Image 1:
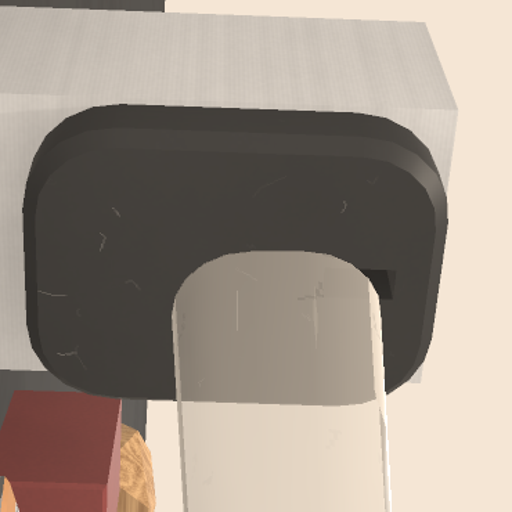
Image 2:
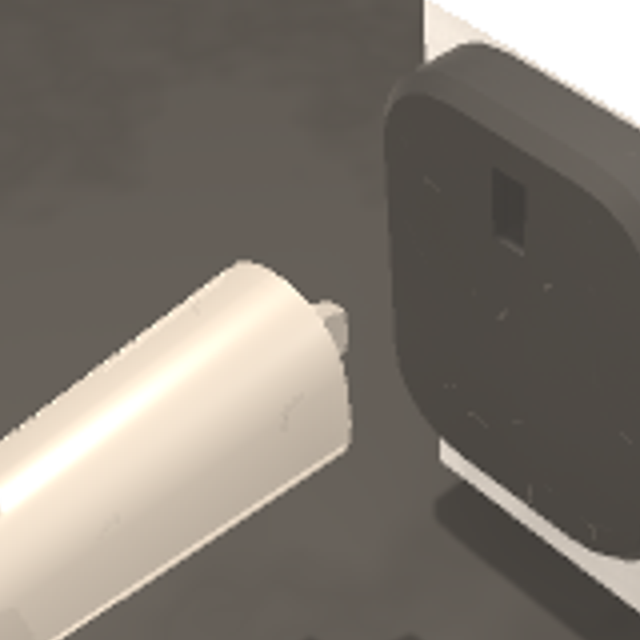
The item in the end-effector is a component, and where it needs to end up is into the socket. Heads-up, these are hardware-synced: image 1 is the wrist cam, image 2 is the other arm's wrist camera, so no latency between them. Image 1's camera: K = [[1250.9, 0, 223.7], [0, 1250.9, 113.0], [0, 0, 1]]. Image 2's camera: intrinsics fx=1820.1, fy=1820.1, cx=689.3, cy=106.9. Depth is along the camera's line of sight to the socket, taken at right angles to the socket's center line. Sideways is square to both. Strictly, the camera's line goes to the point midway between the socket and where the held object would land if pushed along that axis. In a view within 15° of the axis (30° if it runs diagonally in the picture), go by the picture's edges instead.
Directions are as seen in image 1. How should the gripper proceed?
Tilt the component's rear end 3 degrees toward the camera, pivoting on its tip. Turn it 2 degrees clockwise, as seen from its rear end. Move the component 10.1 mm right and 11.9 mm away from the camera. Then slide it straight in.
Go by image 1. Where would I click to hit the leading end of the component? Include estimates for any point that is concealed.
[273, 276]
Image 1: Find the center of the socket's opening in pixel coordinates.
[359, 283]
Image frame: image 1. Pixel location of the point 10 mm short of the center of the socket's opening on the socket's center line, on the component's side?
[367, 330]
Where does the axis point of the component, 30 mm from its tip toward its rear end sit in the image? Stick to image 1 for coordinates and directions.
[285, 470]
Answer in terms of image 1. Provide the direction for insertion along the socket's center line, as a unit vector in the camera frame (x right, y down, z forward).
[0.00, -0.44, 0.90]
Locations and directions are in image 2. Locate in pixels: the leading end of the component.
[340, 322]
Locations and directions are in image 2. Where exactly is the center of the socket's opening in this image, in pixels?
[508, 212]
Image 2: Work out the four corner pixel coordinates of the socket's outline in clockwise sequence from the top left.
[492, 166], [525, 186], [524, 258], [493, 237]
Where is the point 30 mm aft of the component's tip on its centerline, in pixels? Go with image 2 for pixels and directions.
[94, 497]
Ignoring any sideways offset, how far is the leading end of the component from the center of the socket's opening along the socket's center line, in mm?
13.9 mm
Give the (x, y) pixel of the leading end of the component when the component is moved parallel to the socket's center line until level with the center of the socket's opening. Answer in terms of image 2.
[442, 256]
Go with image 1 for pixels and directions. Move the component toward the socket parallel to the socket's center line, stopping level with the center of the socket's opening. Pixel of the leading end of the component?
[269, 214]
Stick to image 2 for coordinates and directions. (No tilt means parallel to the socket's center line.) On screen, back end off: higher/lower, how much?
Lower, 2°
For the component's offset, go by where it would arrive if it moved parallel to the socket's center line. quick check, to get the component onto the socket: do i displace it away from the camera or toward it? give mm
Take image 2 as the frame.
toward the camera, 15.6 mm
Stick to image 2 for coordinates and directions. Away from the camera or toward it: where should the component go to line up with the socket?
Toward it
